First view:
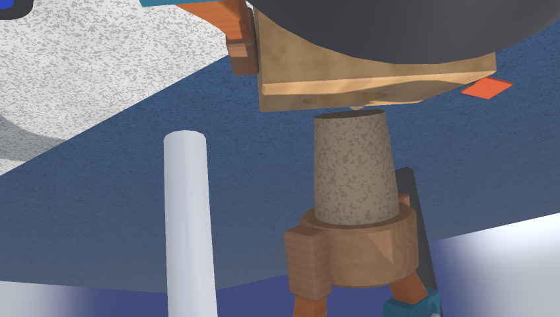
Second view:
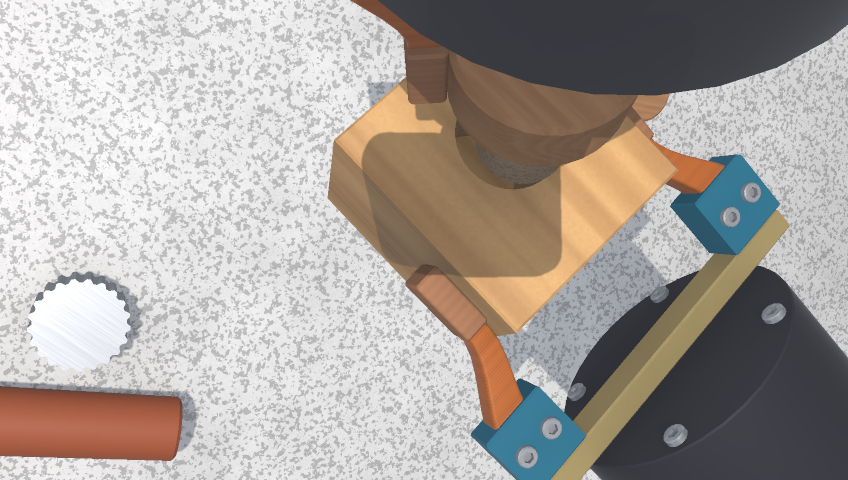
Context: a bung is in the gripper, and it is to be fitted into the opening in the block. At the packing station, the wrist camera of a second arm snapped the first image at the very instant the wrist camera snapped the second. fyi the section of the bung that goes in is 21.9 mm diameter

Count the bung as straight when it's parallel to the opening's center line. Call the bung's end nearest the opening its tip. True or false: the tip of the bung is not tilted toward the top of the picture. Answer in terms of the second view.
True

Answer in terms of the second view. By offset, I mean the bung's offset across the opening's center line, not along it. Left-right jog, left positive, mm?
1 mm

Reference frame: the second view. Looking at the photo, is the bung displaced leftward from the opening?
No

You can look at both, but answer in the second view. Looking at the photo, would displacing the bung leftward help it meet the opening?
Yes

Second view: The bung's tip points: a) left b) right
b

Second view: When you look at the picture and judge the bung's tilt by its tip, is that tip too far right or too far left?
The tip is too far right.

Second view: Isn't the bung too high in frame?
No

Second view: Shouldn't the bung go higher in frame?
Yes

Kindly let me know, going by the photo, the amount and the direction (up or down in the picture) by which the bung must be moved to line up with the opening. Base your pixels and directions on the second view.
Up, 2 mm
